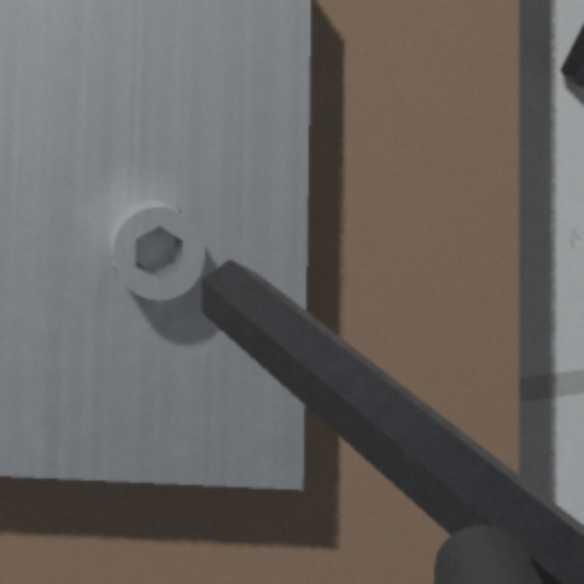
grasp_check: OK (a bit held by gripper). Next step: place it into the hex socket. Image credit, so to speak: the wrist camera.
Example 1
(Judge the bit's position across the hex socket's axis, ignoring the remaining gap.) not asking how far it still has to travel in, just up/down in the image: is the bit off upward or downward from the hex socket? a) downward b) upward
b
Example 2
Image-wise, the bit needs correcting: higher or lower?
Lower
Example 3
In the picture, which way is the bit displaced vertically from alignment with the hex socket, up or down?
Up
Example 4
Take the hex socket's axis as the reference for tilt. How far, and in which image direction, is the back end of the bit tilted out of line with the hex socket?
17° to the right
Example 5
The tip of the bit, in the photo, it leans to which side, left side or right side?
left
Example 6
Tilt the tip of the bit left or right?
Right
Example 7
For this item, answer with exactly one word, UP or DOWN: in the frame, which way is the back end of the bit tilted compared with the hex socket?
DOWN
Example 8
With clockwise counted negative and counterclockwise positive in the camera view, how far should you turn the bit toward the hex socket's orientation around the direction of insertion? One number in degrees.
-4°
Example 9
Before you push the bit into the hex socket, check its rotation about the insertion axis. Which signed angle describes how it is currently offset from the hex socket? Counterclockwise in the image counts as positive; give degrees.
+4°
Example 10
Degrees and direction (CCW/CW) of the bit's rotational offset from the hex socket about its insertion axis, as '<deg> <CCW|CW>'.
4 CCW
